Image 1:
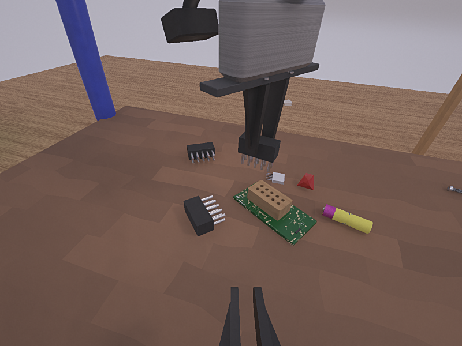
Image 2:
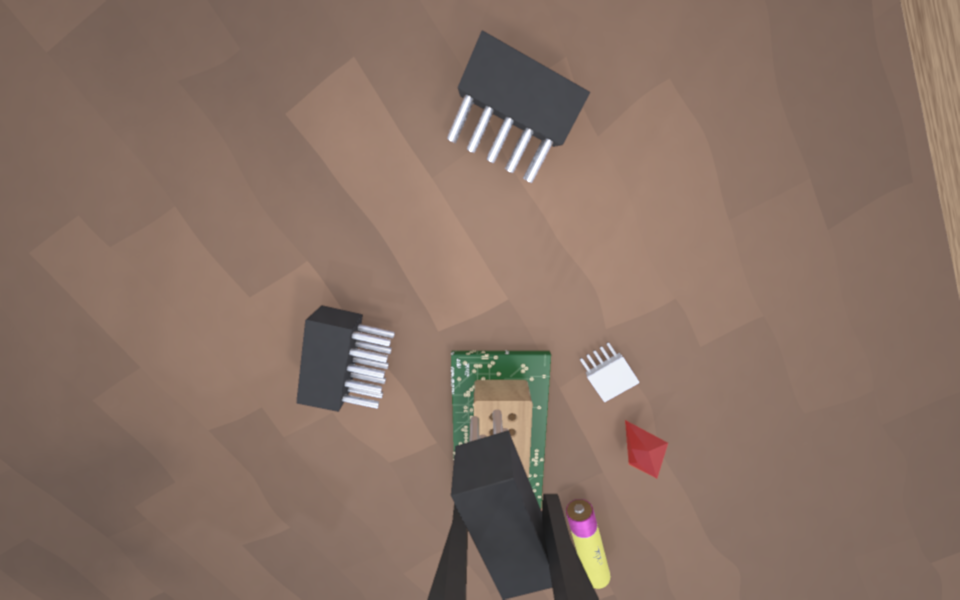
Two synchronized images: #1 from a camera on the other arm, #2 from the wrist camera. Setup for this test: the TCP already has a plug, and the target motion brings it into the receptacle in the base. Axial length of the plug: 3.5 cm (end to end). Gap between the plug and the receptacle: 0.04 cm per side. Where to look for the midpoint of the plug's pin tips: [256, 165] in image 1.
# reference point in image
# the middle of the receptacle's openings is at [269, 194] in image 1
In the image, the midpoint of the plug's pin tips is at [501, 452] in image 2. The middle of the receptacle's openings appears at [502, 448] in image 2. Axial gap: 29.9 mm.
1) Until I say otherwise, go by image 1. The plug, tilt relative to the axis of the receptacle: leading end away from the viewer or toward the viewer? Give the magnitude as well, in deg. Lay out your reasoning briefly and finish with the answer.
If it were straight, the plug would be seen about 54° from end-on
It's seen about 54° from end-on
Its rear end leans 54 - 54 = 0°
Answer: 0°
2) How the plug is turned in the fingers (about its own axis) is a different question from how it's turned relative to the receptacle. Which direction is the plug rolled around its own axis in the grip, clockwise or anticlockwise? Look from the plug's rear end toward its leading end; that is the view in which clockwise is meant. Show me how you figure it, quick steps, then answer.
Across its leading end, its midline runs from [242, 161] to [270, 170]
Square in the fingers, that would run from [245, 158] to [268, 172]
So it's rolled about 20° anticlockwise
Answer: Anticlockwise
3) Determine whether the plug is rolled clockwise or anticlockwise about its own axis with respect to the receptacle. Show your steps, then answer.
Across its leading end, its midline runs from [242, 161] to [270, 170]
Matched to the receptacle, that would run from [245, 158] to [268, 172]
So it's rolled about 20° anticlockwise
Answer: Anticlockwise
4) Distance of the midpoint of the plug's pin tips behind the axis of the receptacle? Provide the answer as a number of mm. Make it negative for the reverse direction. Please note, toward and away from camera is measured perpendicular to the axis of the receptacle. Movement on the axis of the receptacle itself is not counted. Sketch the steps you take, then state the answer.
Image 1: leading end at [256, 165], receptacle at [269, 194]
Image 2: leading end at [501, 452], receptacle at [502, 448]
Let g be the gap along the axis, d the offset away from image 1's camera, and s the offset to the right in image 1
s ≈ -20.5 mm
In image 1 it looks 29.2 mm out along the axis: 0.74 g + 0.67 d + 0.04 s = 29.2
In image 2 it looks 1.5 mm out along the axis: 0.65 g - 0.39 d + 0.65 s = 1.5
Solving: g = 29.9 mm, d = 11.8 mm
Answer: 11.8
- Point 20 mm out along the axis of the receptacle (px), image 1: [272, 181]
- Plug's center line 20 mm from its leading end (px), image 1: [258, 150]
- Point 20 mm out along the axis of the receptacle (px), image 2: [504, 483]
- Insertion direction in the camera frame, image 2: [0.00, -0.32, 0.95]
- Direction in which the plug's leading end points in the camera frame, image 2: [0.00, -0.32, 0.95]
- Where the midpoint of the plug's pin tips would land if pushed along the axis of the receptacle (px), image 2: [497, 402]
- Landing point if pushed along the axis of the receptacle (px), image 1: [253, 184]
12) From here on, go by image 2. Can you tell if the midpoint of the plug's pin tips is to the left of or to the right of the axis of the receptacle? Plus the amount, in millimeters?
0.5 mm left
